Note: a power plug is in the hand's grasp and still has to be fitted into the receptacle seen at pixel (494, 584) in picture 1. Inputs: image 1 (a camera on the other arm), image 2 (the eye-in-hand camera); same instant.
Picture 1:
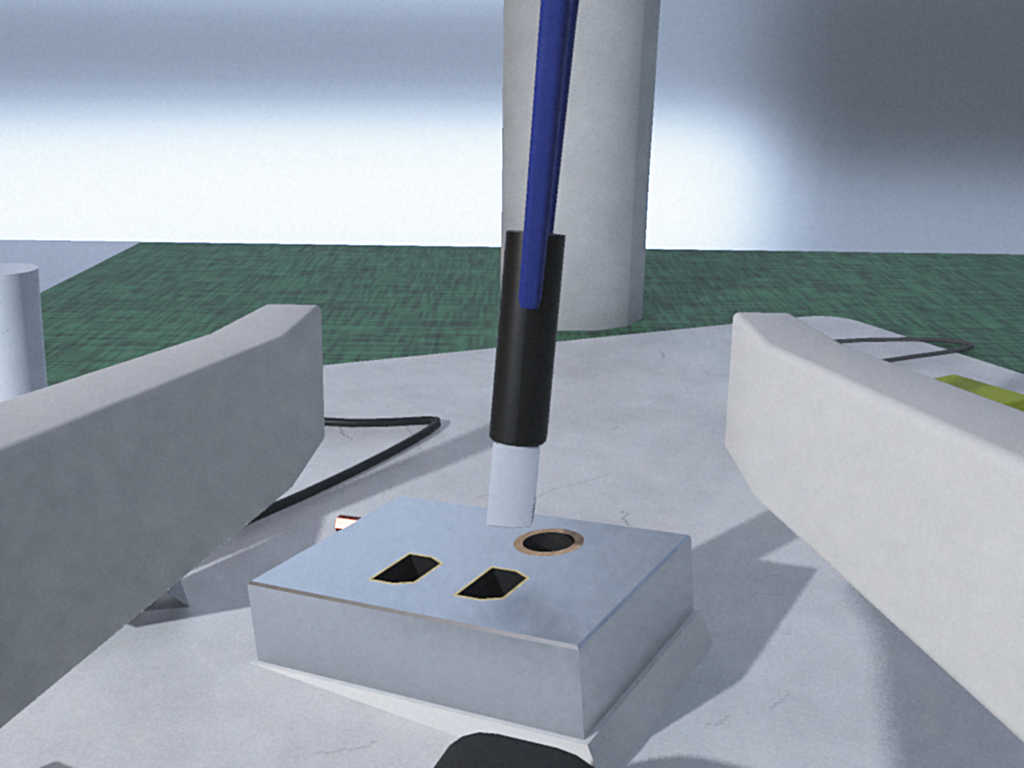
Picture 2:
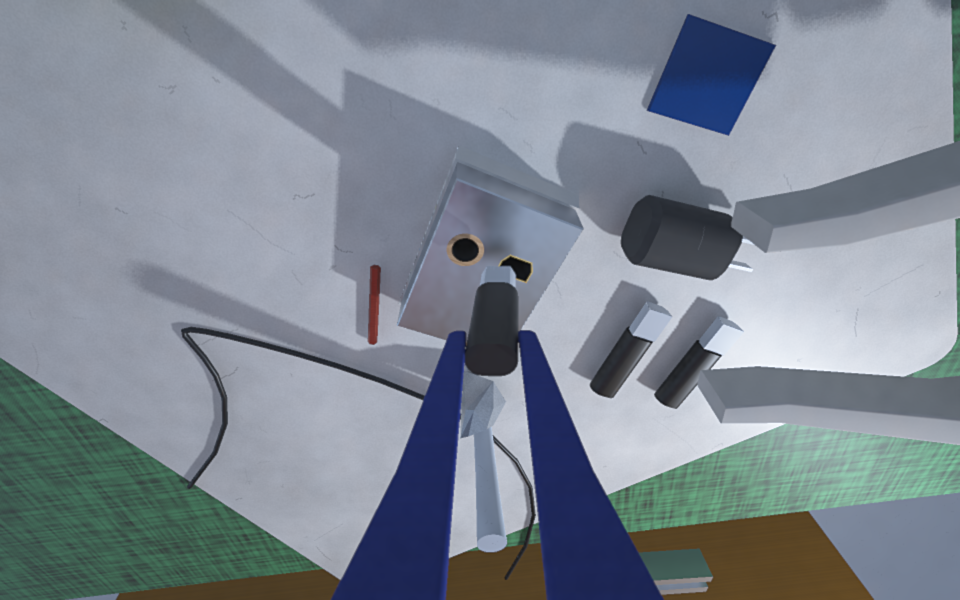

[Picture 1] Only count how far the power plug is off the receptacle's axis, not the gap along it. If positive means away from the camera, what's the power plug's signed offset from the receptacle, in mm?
+7.7 mm

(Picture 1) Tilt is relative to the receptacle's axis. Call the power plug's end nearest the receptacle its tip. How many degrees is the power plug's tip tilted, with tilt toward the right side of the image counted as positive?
-8.9°

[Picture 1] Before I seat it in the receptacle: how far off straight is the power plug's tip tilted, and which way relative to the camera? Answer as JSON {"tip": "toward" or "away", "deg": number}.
{"tip": "toward", "deg": 4.1}

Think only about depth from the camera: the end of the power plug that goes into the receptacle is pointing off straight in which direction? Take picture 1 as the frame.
Toward the camera

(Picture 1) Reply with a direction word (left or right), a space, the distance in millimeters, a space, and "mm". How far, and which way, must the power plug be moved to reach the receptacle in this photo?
left 4.4 mm

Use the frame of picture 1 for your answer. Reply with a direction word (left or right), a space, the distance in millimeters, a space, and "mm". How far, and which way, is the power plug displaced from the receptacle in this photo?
right 4.4 mm
